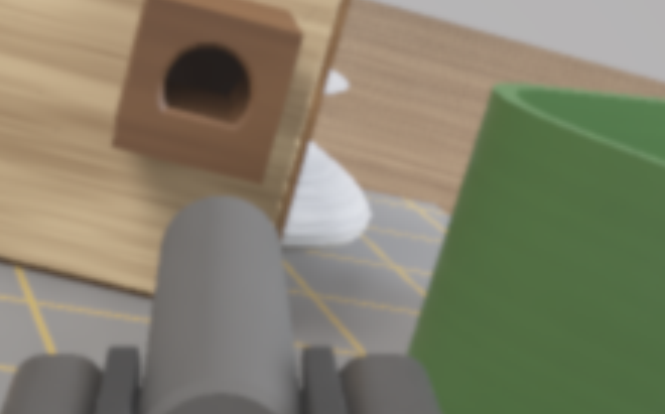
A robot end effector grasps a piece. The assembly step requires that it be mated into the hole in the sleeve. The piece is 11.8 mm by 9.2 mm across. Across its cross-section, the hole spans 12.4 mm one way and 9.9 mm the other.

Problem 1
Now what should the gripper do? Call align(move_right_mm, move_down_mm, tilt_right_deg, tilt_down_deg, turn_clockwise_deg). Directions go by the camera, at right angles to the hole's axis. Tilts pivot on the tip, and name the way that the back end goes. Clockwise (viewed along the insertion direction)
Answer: align(0.9, -3.0, 2, 0, 6)

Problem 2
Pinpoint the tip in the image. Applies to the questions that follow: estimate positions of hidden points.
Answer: (220, 253)

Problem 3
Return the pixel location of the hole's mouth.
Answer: (207, 91)

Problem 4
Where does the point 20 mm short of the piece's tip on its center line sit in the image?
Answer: (220, 319)

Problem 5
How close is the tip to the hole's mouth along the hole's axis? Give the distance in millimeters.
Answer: Can't tell exactly when looking along the axis: about 59 to 81 mm. A side view would settle it.

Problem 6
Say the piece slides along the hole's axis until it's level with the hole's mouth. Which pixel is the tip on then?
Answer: (200, 113)
